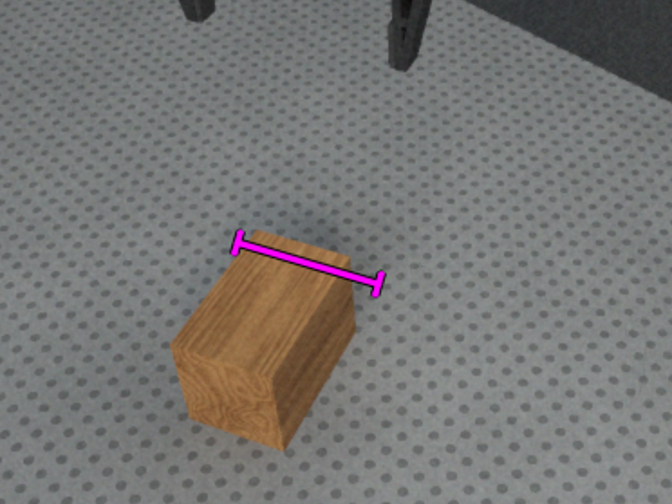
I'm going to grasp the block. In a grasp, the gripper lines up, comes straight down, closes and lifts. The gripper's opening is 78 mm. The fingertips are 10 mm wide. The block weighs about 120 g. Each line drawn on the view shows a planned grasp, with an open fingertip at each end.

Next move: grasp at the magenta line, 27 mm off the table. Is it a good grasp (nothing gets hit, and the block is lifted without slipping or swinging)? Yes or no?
No
